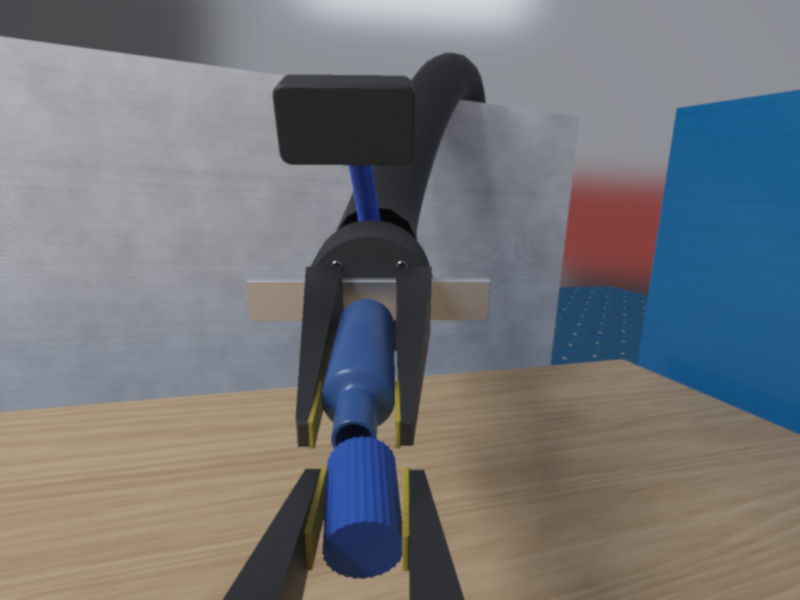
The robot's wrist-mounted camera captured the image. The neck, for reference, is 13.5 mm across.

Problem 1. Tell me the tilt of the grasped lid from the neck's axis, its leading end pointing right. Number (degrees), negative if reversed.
-5
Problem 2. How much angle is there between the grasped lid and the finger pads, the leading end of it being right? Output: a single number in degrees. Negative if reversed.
-6
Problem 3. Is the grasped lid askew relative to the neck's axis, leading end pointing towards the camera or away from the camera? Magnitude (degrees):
Towards, 6 deg
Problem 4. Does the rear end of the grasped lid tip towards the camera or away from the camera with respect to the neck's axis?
Away
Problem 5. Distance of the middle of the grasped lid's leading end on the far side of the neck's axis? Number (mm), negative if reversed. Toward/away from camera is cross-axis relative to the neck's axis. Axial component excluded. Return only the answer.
2.3
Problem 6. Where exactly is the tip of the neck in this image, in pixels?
(353, 440)
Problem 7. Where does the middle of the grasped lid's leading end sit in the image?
(361, 463)
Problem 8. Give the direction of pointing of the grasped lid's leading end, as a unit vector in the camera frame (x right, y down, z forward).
[-0.10, -0.41, 0.91]
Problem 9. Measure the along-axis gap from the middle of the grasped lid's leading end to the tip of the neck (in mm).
7.4 mm
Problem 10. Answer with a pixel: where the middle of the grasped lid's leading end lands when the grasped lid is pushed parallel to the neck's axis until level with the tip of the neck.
(362, 447)
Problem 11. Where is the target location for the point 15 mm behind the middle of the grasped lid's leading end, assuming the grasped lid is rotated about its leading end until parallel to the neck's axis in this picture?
(358, 501)
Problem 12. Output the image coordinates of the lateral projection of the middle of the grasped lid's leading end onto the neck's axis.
(352, 456)
